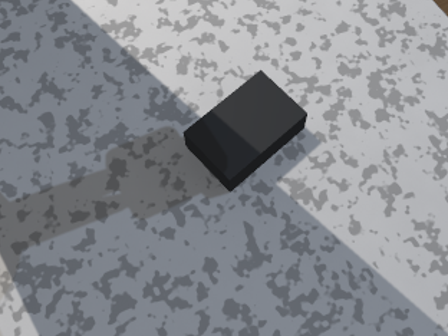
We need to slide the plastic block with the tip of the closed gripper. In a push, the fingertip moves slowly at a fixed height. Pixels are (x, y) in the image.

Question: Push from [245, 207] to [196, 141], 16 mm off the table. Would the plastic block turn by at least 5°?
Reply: Yes
